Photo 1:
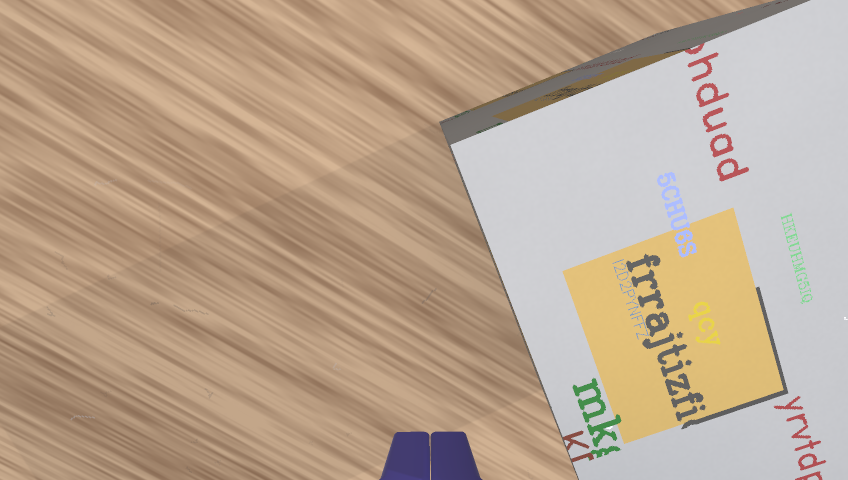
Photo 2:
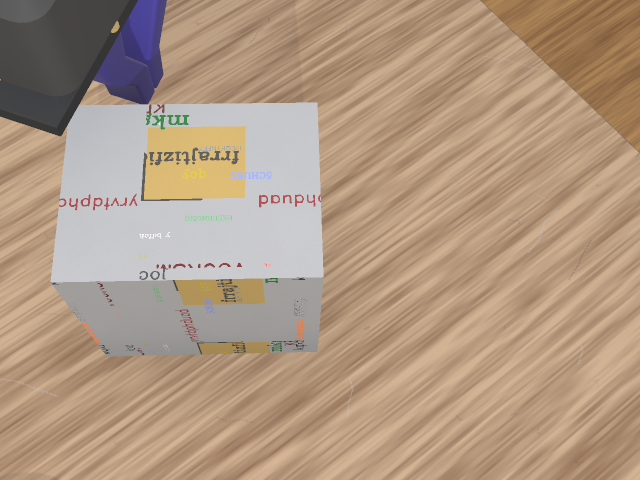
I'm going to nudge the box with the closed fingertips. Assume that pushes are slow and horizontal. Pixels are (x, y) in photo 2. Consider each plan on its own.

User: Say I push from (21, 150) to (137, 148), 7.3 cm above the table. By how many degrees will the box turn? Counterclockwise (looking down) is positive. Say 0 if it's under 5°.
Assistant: -21

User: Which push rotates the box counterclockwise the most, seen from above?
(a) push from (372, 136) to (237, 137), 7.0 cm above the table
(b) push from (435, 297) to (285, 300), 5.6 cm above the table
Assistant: (a)
